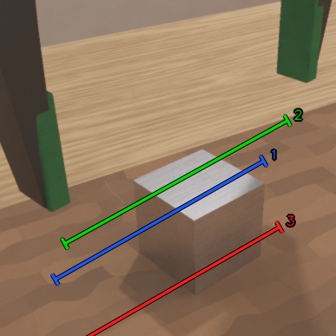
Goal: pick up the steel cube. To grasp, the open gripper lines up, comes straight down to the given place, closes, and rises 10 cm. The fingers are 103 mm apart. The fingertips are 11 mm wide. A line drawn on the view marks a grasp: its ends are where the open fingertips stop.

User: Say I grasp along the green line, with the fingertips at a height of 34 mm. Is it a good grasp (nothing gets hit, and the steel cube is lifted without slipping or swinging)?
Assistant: No.
